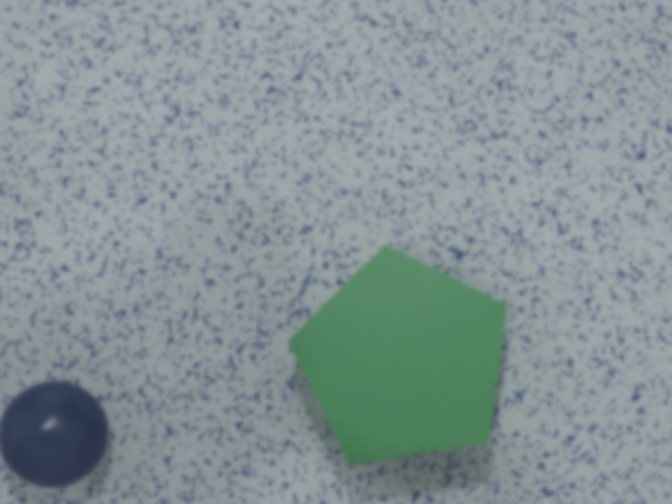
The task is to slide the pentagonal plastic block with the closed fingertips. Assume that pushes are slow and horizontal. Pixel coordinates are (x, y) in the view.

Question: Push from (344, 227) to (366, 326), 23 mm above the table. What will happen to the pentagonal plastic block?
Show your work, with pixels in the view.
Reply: In the view, it goes mostly down.
The center of mass is at (404, 362).
The push's line passes left of the center of mass.
Pushing down, left of the center of mass, turns it counterclockwise.
Answer: It slides, and turns counterclockwise by about 10° (seen from above).
